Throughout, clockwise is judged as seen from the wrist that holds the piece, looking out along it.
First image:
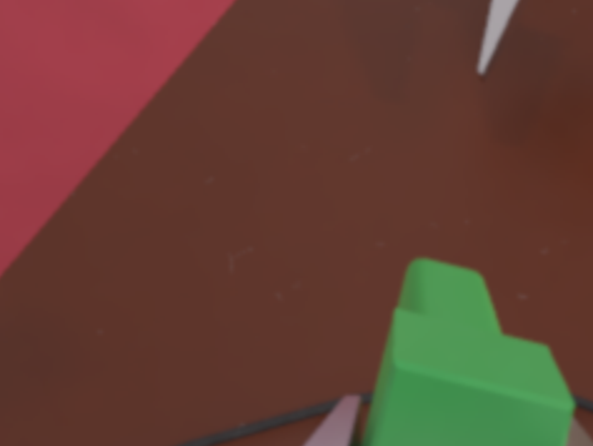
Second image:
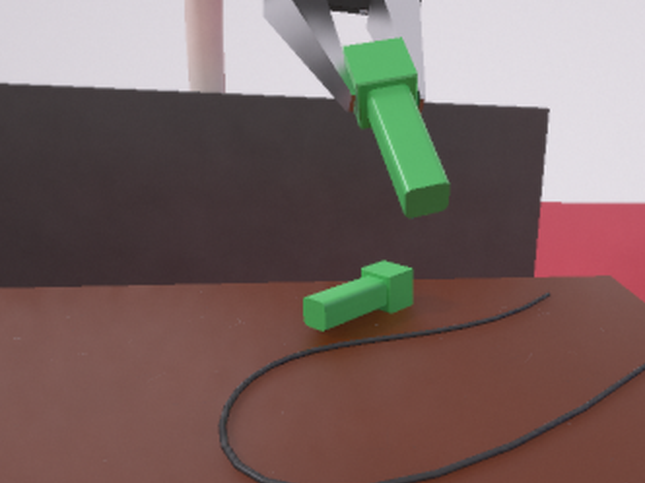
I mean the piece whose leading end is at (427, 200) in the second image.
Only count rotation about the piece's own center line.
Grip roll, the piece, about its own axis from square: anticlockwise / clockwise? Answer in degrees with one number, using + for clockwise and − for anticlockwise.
14
